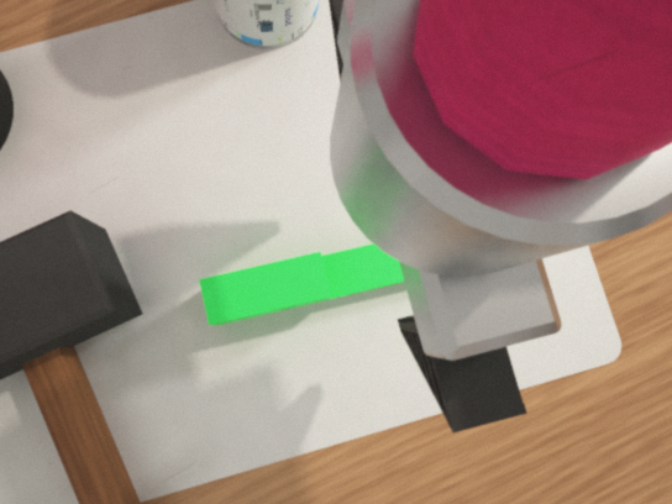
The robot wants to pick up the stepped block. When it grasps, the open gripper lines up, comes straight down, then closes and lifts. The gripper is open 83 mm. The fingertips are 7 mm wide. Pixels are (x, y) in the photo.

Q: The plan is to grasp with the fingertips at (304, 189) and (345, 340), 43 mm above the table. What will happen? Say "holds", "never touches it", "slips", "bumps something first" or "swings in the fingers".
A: never touches it
